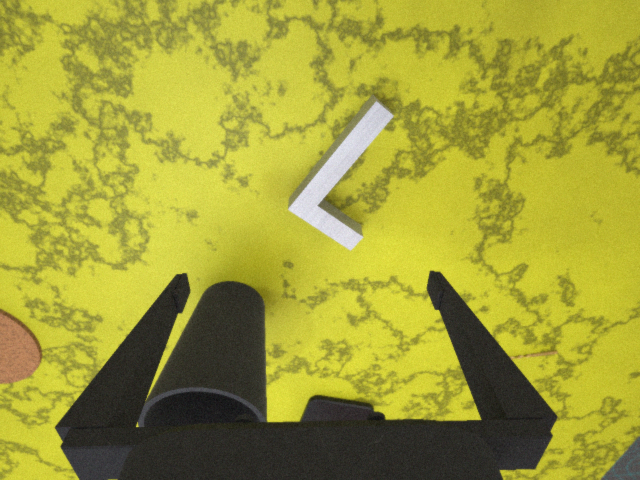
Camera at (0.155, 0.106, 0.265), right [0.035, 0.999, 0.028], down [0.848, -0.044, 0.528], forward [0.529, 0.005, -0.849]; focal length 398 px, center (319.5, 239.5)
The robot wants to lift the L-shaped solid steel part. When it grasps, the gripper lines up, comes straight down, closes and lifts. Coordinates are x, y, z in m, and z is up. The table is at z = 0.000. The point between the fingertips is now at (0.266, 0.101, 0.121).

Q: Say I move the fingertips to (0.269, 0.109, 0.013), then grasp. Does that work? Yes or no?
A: Yes

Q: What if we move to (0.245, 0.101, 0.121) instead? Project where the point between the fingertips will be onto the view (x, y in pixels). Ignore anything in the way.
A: (307, 241)

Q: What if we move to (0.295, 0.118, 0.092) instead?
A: (340, 287)
